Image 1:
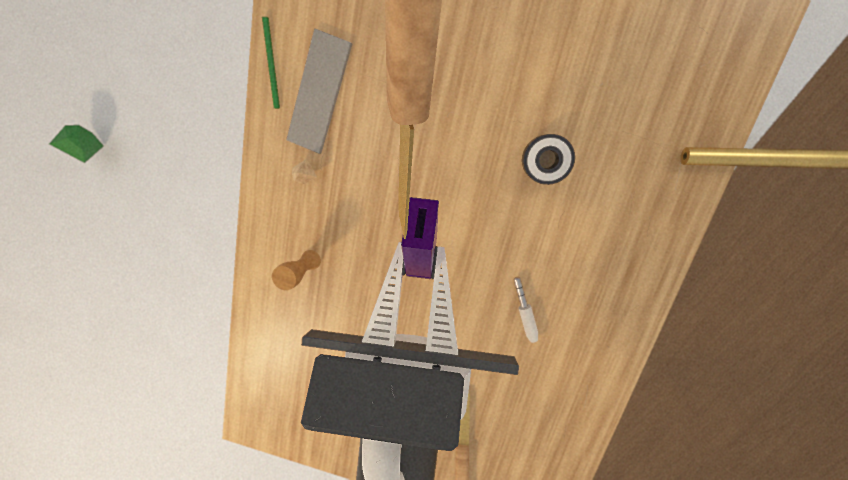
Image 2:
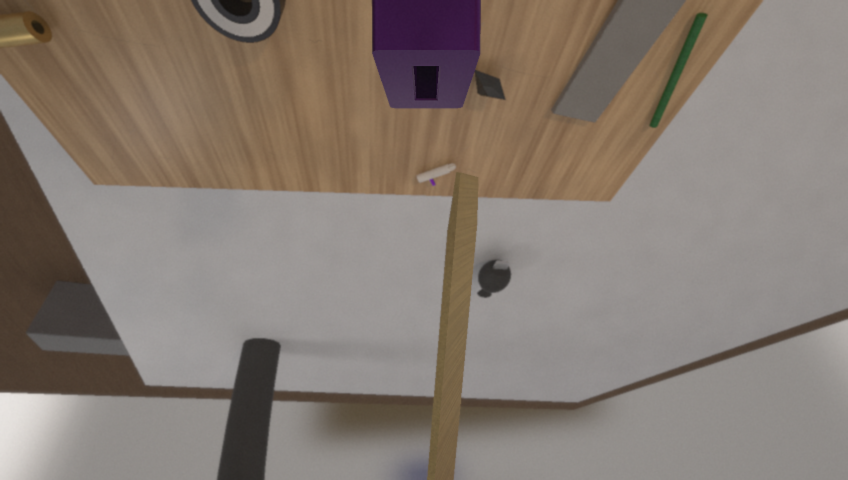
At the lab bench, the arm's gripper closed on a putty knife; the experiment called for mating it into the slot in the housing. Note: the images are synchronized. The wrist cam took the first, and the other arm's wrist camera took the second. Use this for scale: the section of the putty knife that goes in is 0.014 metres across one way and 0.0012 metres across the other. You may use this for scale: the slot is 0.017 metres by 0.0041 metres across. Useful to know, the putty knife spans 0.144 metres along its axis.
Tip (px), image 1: (402, 227)
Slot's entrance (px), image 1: (420, 222)
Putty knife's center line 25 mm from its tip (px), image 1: (403, 195)
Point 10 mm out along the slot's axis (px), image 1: (420, 213)
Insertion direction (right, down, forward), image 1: [0.00, 0.41, 0.91]
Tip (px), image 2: (468, 174)
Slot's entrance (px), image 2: (426, 85)
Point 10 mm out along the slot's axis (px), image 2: (426, 141)
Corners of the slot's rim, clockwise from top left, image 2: (413, 66), (439, 66), (436, 99), (416, 99)
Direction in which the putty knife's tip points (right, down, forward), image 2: [0.07, -0.99, -0.14]
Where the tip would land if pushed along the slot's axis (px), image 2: (469, 56)
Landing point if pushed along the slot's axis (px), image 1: (404, 243)
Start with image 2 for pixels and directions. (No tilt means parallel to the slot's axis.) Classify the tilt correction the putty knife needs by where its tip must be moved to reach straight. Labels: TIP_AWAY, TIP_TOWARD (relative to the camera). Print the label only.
TIP_AWAY
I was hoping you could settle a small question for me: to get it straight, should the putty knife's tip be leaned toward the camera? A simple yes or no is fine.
No
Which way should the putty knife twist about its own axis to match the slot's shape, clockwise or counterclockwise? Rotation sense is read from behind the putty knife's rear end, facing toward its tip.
Clockwise
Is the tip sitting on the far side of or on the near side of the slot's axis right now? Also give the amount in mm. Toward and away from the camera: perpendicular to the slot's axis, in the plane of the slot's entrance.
12 mm to the near side
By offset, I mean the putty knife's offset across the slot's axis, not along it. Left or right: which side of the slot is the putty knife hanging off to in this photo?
right
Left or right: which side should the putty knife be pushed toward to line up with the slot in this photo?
left
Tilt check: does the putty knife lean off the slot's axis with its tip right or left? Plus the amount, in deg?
4.4° right
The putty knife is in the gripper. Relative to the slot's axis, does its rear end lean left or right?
Left
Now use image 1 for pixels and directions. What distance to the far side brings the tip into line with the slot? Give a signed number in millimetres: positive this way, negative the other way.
+11
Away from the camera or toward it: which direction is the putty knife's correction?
Away from the camera.
